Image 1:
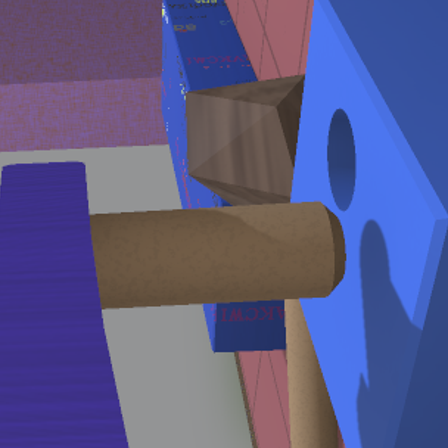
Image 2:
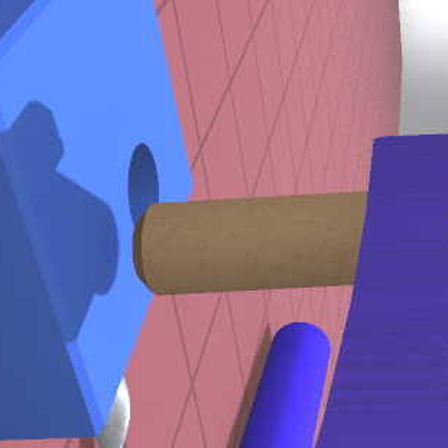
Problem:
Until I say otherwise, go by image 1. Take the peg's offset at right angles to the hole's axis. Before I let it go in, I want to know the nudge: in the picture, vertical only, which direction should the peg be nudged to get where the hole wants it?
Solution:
Up
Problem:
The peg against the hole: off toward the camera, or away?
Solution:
toward the camera
